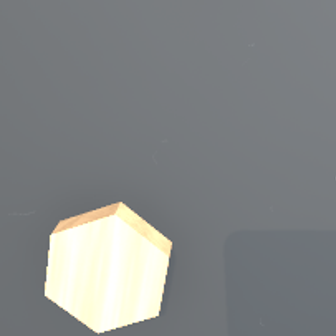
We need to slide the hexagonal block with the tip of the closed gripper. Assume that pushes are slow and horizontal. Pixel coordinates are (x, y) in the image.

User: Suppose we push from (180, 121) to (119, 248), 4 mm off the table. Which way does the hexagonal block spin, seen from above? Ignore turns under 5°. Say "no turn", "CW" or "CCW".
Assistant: no turn
